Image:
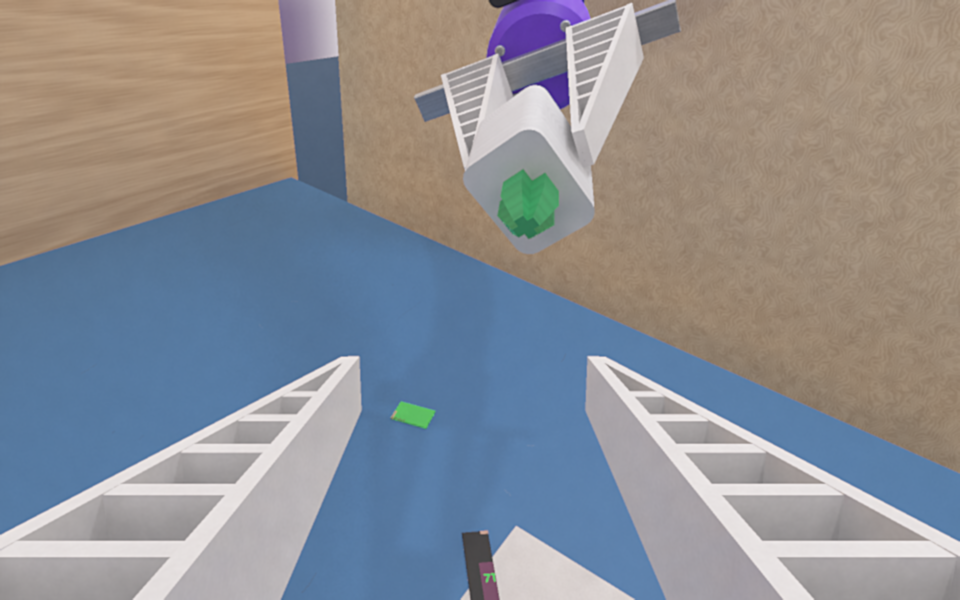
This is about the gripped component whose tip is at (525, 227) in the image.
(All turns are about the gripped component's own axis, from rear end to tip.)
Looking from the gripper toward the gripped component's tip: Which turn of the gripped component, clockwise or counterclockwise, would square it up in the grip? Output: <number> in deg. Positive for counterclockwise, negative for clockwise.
17
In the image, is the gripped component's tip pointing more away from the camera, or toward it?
toward
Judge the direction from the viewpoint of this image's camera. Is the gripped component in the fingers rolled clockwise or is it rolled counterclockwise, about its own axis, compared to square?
counterclockwise
